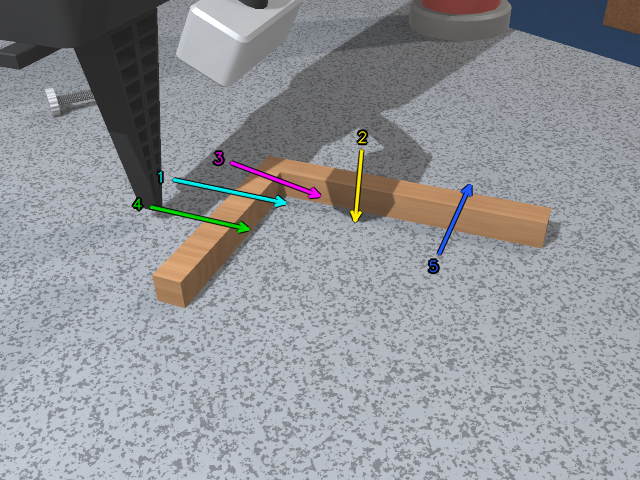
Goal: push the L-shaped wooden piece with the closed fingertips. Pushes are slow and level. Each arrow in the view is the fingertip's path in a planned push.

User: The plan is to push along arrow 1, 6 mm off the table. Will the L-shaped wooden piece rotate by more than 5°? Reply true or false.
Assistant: false

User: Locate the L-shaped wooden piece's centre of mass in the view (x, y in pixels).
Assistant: (330, 210)
